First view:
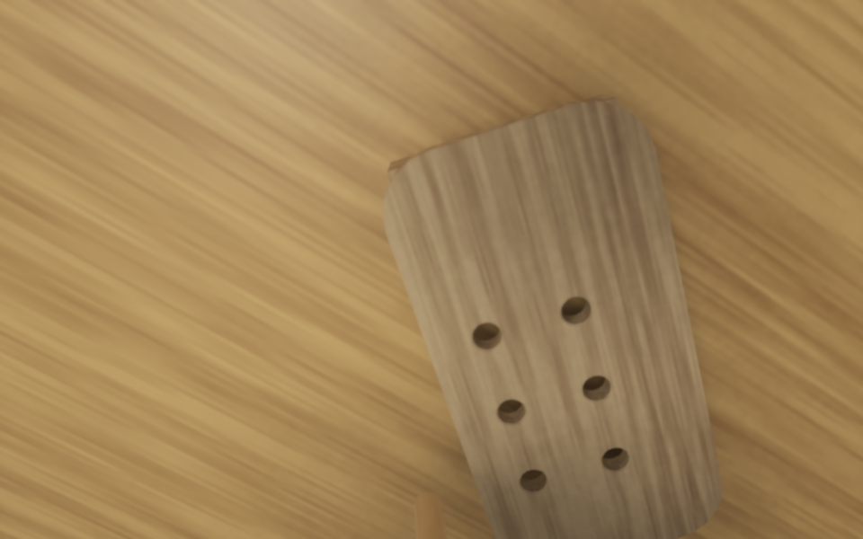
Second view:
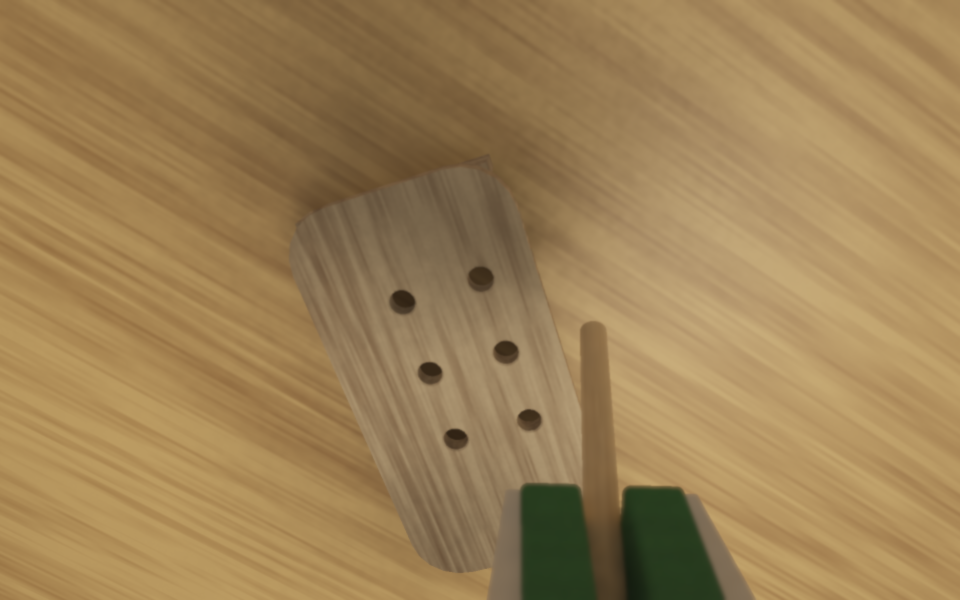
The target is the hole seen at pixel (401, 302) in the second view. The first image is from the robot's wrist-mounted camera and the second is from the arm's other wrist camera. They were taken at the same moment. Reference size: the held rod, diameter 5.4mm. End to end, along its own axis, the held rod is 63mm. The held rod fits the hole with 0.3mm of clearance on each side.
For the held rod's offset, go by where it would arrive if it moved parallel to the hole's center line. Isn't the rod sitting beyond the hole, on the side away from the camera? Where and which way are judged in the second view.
No

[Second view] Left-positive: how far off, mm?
-41.0 mm

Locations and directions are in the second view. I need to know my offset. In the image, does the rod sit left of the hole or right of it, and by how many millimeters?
Right of it, 41.0 mm

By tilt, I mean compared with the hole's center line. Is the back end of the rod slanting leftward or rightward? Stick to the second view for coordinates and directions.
It slants leftward.

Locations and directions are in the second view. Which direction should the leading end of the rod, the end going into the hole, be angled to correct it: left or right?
left

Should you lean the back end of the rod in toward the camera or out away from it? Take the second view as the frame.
toward

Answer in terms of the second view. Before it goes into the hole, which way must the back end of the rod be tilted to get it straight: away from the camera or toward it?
The back end must be tilted 13° toward the camera.

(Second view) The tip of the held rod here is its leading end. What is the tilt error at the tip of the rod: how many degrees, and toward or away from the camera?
13° toward the camera
